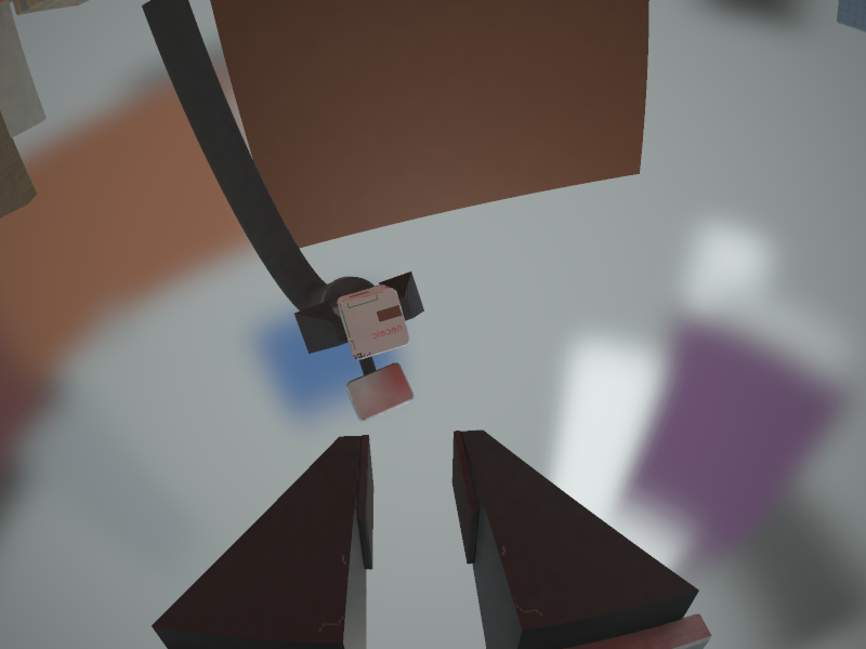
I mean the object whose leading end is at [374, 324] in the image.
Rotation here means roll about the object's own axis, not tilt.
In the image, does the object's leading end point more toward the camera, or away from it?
Toward

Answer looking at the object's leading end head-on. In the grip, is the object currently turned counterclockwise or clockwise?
Clockwise

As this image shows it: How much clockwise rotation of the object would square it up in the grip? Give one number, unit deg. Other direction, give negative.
-3
